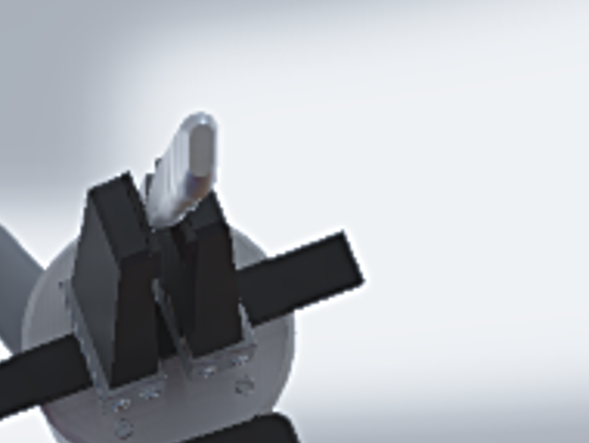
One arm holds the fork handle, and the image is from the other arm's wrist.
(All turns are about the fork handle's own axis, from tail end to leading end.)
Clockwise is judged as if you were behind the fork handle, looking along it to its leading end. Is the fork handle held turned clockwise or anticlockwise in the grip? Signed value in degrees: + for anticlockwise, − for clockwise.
20.7
